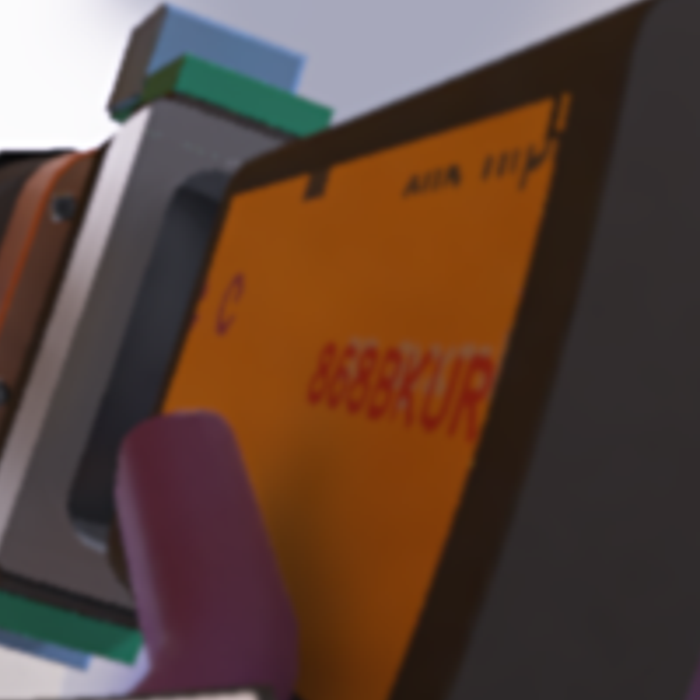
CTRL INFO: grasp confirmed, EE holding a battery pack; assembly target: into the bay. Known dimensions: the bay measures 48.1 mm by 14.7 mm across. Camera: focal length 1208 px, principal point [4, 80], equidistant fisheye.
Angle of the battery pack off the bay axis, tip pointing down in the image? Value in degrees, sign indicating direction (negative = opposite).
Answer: 0
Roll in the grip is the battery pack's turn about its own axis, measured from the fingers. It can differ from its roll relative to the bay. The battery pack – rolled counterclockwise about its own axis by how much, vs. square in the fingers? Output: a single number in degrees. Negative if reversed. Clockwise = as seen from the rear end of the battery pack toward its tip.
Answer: -20
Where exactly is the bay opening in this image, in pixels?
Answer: [177, 364]
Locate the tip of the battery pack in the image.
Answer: [231, 379]
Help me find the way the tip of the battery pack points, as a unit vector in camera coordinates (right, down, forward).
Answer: [-0.09, 0.17, 0.98]
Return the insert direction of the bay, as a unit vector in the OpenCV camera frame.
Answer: [-0.09, 0.17, 0.98]
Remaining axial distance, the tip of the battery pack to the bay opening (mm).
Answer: Can't tell exactly when looking along the axis: roughly 19 to 34 mm. A side view would help.
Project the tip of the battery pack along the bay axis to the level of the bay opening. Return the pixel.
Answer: [177, 366]
